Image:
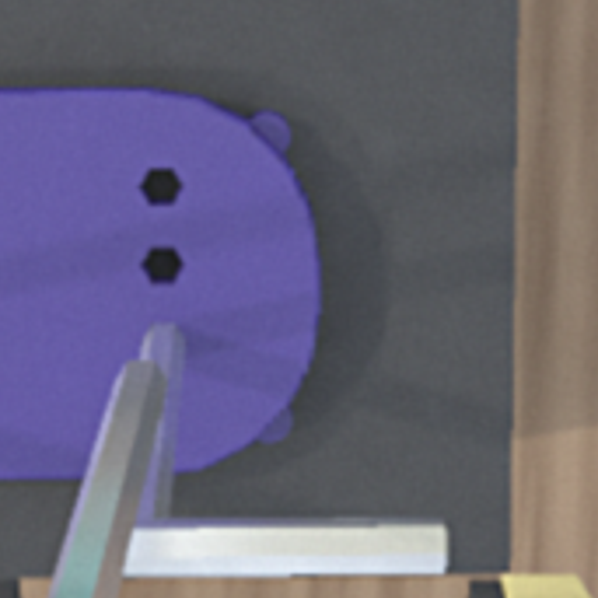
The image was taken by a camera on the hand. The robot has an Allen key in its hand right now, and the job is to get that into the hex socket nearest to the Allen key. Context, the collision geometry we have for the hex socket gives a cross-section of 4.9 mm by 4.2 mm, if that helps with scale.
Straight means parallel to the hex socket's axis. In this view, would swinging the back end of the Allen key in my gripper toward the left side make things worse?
Yes
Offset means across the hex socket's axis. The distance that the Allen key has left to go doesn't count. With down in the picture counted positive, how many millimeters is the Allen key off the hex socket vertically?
-2.1 mm
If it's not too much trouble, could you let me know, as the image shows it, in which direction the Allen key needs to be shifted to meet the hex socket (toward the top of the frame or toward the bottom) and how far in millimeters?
Toward the bottom of the frame, 2.1 mm
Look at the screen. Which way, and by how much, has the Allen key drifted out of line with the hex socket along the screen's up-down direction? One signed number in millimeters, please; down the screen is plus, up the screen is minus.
-2.1 mm
